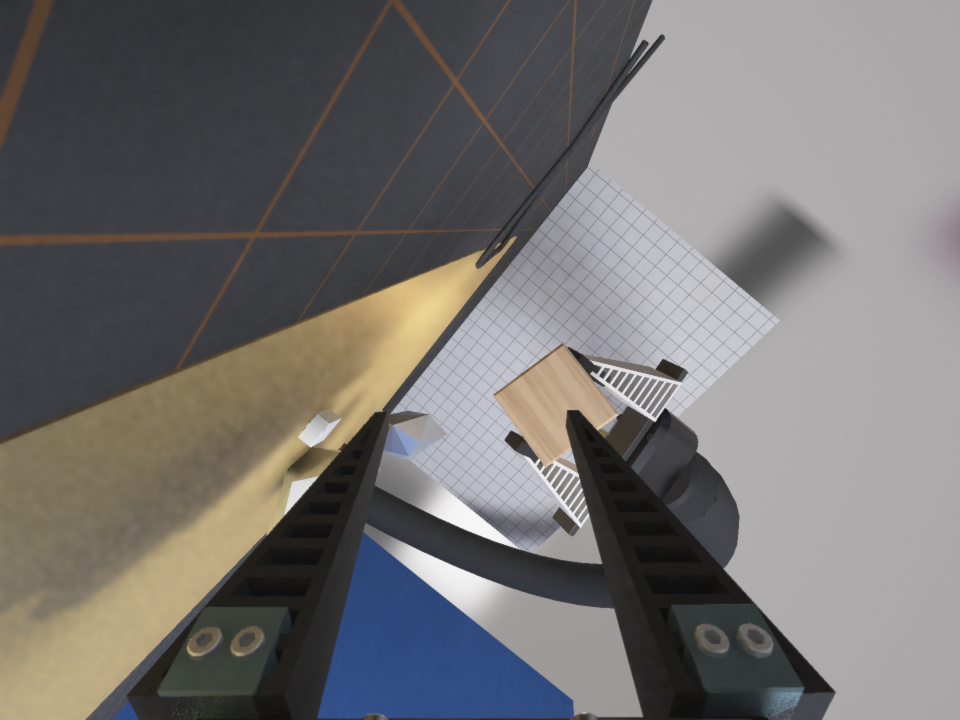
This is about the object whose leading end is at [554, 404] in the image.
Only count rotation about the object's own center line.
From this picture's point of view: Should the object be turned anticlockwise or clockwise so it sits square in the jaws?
anticlockwise
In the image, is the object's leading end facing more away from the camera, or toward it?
toward
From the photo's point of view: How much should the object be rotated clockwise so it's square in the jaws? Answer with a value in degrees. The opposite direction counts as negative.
-19
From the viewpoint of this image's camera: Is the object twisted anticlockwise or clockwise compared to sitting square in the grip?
clockwise
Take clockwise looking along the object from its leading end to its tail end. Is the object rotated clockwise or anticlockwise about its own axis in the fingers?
clockwise
